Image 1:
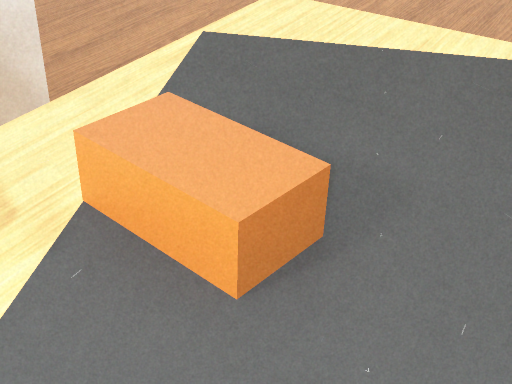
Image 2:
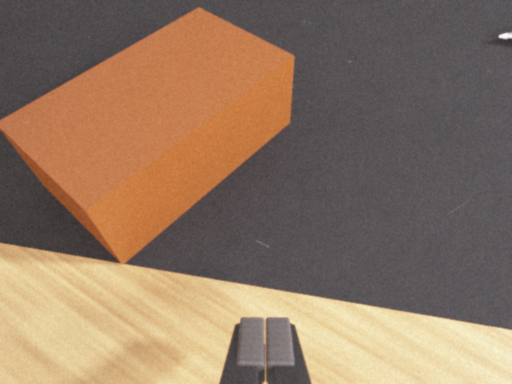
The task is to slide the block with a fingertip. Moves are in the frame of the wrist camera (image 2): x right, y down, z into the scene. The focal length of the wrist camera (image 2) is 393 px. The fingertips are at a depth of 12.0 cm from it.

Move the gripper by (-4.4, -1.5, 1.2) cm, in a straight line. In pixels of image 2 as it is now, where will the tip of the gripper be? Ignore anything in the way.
(133, 270)

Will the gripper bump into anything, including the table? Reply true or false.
false

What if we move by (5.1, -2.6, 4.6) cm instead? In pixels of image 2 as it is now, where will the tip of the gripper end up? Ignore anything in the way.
(383, 227)

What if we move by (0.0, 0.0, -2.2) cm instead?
(266, 356)
